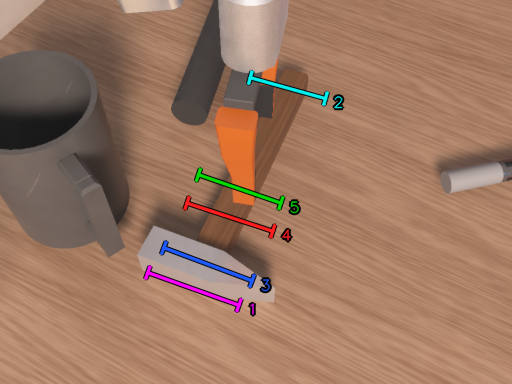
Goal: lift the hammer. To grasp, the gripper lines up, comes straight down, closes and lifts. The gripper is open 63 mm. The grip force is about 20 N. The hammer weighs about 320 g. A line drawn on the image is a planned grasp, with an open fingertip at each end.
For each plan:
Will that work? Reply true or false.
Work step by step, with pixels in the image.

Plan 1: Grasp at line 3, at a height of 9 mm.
Open fingertips: [163, 247] and [252, 280]
Way in: a finger hits the hammer at [155, 245].
Answer: false
